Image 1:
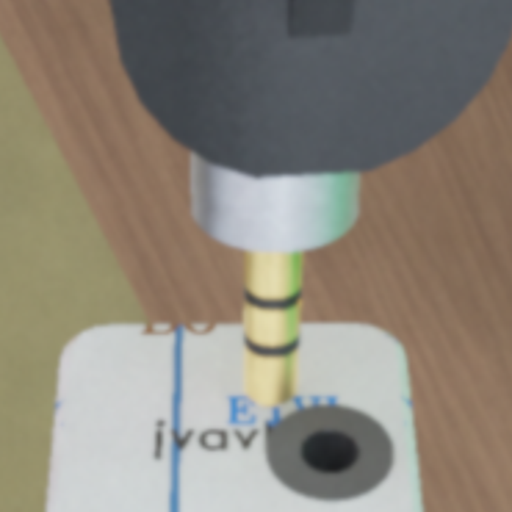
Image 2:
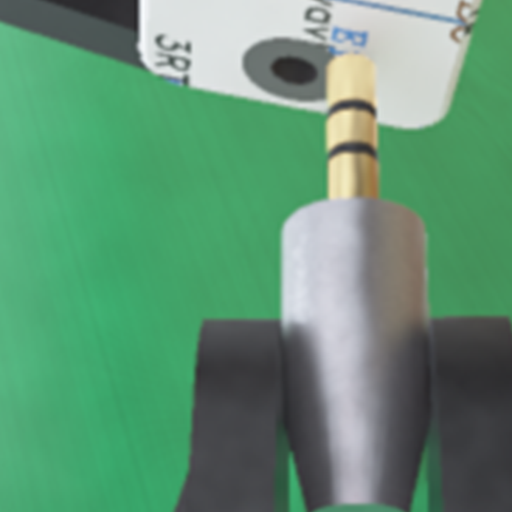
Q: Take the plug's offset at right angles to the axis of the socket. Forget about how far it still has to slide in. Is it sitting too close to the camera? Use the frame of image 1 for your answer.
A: No
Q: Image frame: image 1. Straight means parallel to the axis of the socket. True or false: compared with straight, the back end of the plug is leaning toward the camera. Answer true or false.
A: false
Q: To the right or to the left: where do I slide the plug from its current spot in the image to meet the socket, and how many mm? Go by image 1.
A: To the right, 3.9 mm
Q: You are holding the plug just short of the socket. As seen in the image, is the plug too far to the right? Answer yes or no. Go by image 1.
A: No
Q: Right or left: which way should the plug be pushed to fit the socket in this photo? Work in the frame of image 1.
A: It should be pushed to the right.
